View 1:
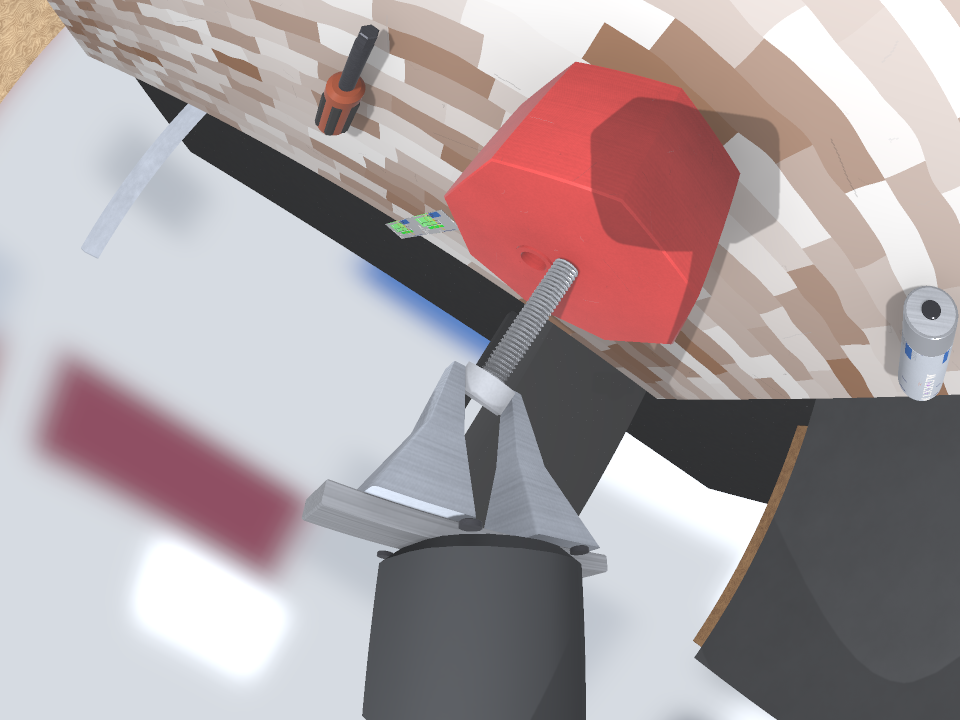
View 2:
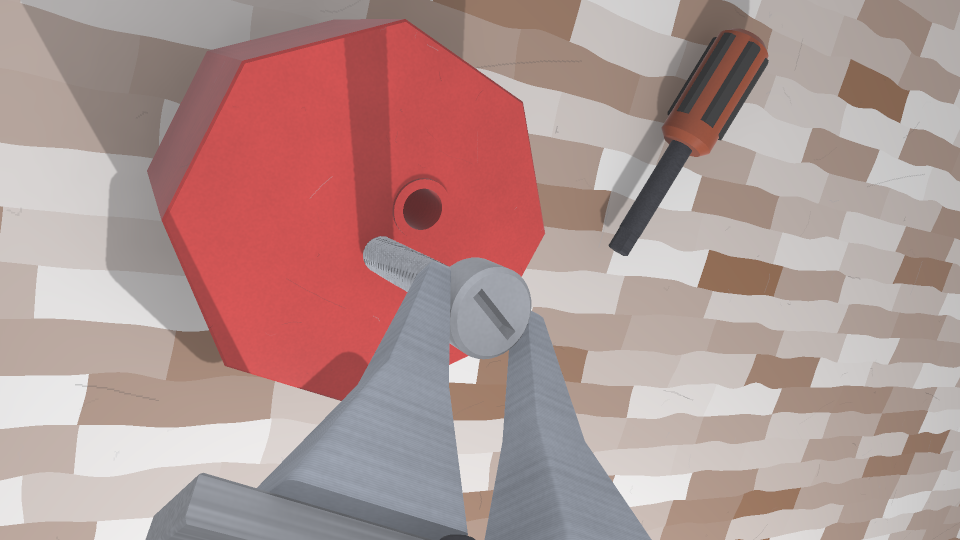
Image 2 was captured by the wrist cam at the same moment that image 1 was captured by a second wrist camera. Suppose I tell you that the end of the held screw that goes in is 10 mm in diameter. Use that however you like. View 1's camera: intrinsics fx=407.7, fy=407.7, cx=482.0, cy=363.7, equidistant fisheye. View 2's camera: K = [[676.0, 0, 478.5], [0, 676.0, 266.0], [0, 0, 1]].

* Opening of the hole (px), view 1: (533, 261)
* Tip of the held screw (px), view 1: (567, 266)
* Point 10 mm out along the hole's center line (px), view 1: (521, 281)
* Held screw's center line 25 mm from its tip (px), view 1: (529, 322)
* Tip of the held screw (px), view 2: (379, 254)
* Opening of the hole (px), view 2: (422, 209)
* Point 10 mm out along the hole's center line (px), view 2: (438, 218)
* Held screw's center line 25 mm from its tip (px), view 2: (421, 276)
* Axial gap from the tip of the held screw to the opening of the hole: 0.6 mm
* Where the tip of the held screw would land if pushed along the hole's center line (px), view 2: (378, 253)
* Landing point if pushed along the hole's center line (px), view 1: (567, 265)
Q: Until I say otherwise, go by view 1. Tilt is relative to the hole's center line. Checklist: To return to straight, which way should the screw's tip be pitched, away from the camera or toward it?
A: The tip should be pitched 4.5° away from the camera.
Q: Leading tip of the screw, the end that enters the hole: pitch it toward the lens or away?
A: Away
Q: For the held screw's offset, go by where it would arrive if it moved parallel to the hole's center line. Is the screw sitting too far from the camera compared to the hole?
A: No
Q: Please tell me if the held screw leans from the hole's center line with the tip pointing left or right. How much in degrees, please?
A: 2.9° right
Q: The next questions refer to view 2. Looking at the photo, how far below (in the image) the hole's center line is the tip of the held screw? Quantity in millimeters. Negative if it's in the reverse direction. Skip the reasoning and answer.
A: +10.5
